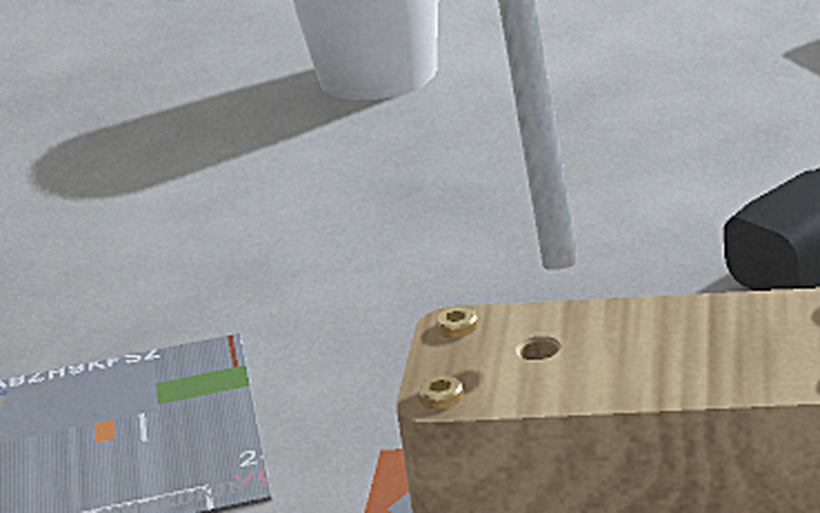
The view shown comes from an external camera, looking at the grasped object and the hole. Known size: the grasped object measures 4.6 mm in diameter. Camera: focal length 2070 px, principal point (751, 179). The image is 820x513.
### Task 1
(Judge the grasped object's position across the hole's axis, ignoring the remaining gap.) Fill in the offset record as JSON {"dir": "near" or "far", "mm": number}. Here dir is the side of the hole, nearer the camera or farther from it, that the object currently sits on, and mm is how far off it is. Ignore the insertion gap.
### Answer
{"dir": "far", "mm": 4.9}
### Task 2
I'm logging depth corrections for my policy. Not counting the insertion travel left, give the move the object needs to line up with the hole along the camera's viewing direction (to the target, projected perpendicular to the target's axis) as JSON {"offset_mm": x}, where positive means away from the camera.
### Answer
{"offset_mm": -4.9}
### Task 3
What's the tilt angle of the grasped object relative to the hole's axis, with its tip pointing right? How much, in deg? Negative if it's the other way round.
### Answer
3
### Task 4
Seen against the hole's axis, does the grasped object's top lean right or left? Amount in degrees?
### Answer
left, 3 degrees
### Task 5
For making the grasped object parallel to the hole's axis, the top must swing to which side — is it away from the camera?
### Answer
no
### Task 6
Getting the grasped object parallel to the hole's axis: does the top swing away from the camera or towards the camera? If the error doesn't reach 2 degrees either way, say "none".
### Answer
towards
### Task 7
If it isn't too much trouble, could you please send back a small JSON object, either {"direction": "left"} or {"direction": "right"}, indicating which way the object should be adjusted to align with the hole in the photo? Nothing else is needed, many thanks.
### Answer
{"direction": "left"}
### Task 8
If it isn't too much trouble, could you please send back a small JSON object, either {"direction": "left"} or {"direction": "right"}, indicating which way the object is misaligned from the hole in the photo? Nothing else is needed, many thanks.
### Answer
{"direction": "right"}
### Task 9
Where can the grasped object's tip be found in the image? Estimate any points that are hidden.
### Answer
(560, 263)
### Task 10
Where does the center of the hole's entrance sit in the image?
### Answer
(538, 348)
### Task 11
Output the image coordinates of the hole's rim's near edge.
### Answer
(539, 357)
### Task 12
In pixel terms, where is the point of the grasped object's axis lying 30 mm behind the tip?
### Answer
(523, 36)
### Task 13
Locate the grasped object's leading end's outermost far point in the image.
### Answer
(559, 257)
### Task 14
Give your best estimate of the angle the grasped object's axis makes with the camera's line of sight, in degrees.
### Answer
72 degrees
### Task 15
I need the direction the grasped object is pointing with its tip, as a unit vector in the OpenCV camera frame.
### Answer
[0.13, 0.95, 0.29]
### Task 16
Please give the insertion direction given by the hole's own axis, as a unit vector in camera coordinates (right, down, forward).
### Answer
[0.05, 0.89, 0.46]
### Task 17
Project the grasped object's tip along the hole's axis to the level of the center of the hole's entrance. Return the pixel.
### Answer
(567, 324)
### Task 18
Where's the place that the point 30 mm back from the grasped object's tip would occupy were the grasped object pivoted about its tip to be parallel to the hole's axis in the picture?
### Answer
(537, 48)
